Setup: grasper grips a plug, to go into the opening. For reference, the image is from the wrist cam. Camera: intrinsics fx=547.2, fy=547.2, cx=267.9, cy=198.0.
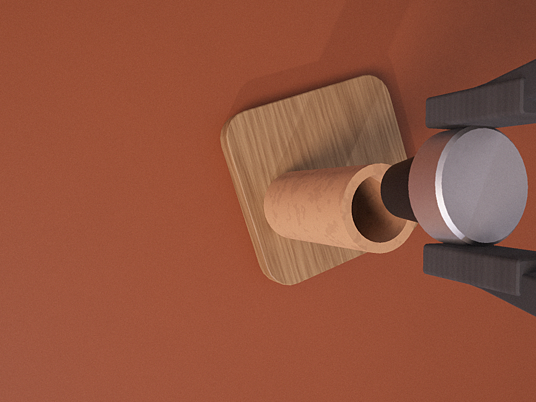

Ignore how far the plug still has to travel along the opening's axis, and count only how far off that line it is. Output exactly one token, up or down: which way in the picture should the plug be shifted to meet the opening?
down
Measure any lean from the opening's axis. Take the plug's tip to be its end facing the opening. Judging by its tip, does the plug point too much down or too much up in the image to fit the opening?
down
